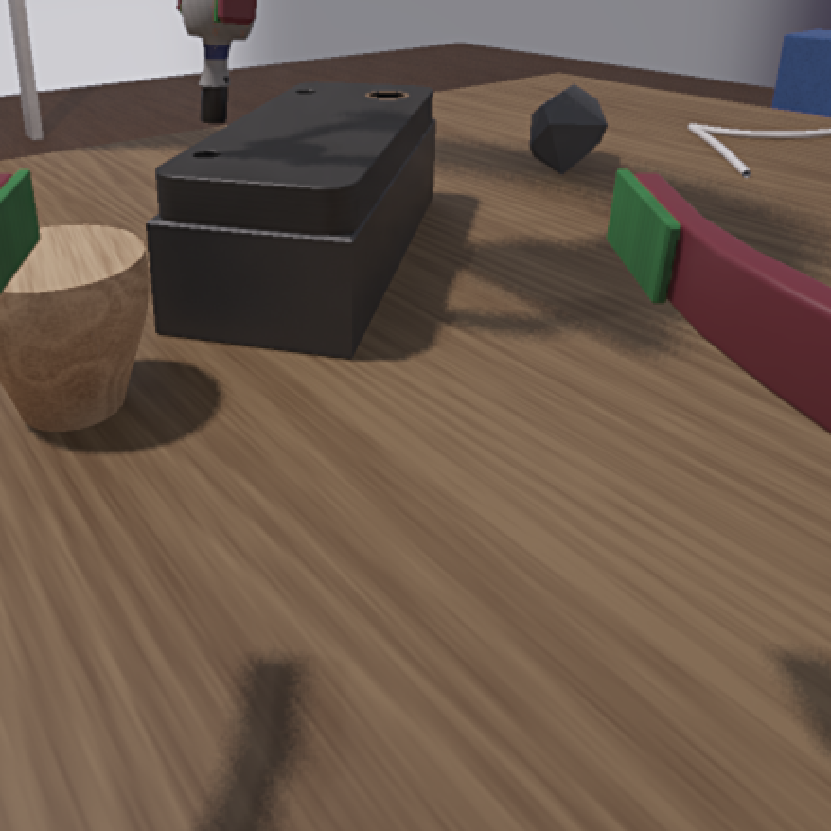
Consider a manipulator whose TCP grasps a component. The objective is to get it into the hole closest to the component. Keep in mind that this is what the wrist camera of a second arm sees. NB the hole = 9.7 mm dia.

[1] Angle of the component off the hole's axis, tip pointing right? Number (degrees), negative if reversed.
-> -6

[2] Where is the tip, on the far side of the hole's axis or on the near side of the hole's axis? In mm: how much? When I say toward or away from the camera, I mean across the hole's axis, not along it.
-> Unclear from this view: somewhere between 8 mm to the near side and 3 mm to the far side. I'd look again from closer, or from another side.
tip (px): (213, 121)
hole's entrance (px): (207, 154)
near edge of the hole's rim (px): (207, 158)
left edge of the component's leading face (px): (200, 121)
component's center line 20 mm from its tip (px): (216, 62)
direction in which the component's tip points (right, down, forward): [-0.09, 0.96, 0.27]
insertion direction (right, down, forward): [0.01, 0.94, 0.34]
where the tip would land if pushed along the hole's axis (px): (215, 154)
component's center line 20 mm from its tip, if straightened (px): (209, 62)
